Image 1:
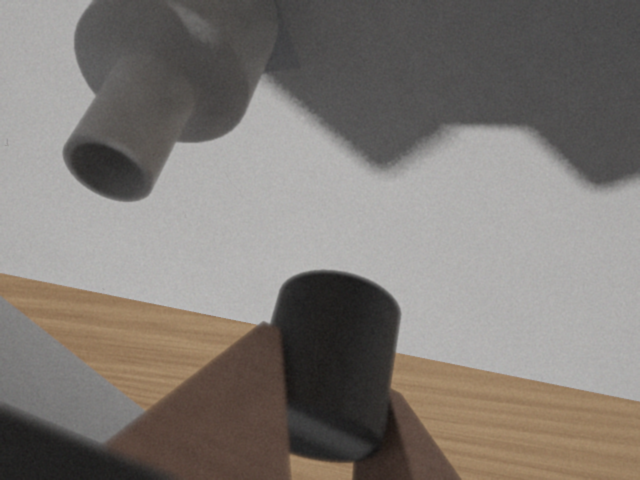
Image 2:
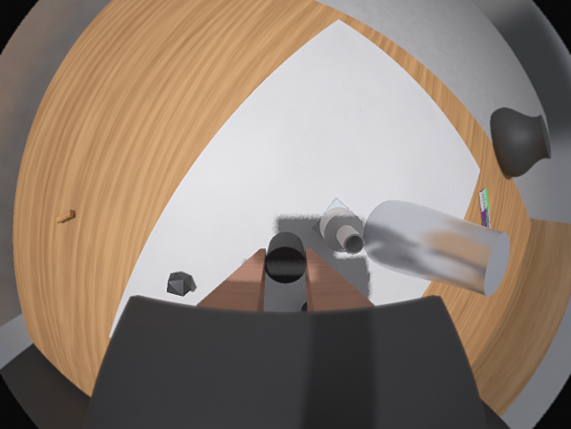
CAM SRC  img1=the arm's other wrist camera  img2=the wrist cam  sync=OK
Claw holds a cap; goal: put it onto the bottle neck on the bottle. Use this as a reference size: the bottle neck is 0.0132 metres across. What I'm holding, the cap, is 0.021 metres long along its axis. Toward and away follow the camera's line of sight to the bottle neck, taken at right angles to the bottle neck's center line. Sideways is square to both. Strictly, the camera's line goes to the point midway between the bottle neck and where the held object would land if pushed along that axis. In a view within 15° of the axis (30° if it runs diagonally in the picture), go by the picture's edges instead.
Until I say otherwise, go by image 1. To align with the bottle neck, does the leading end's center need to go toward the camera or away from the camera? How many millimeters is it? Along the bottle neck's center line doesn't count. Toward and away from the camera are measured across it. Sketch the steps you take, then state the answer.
Image 1: leading end at (339, 305), bottle neck at (107, 171)
Image 2: leading end at (285, 248), bottle neck at (354, 244)
Let g be the gap along the axis, d the offset away from image 1's camera, and s the offset to the right in image 1
s ≈ 38.9 mm
In image 1 it looks 1.2 mm out along the axis: 0.81 g + 0.57 d - 0.14 s = 1.2
In image 2 it looks -22.7 mm out along the axis: 0.48 g - 0.78 d - 0.4 s = -22.7
Solving: g = 1.2 mm, d = 9.9 mm
=> 9.9 mm toward

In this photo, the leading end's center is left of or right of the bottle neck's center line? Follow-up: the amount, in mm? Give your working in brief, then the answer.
Leading end at (339, 305), bottle neck at (107, 171)
Gap along the axis ≈ 1.3 mm
Pushed straight on, it lands at (341, 298)
Its miss has a component of 262.6 px right
Scale that way ≈ 6.75 px/mm
Offset = 262.6 / 6.75 = 38.9 mm
=> 38.9 mm right

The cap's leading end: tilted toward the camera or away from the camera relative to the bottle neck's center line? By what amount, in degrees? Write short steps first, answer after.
If it were straight, the cap would be seen about 58° from end-on
It's seen about 58° from end-on
Its back end leans 58 - 58 = 0°
=> 0 degrees

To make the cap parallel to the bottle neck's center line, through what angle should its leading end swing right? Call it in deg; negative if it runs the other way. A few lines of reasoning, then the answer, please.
Leading end at (339, 305)
20 mm back along its center line: (313, 425)
If it were straight, that would be at (311, 424)
The difference has a component of 2.4 px right
At about 7.05 px/mm, that's 2.4 / 7.05 = 0.3 mm
Its back end leans asin(0.3 / 20) = 1° that way, so its leading end points left
=> 1
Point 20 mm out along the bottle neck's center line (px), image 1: (42, 286)
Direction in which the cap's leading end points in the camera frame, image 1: [0.20, -0.78, 0.60]
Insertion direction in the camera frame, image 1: [0.21, -0.77, 0.60]
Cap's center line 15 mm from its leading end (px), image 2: (285, 260)
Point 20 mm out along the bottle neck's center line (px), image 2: (366, 258)
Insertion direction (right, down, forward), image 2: [0.00, -0.23, 0.97]
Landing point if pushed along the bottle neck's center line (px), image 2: (285, 247)
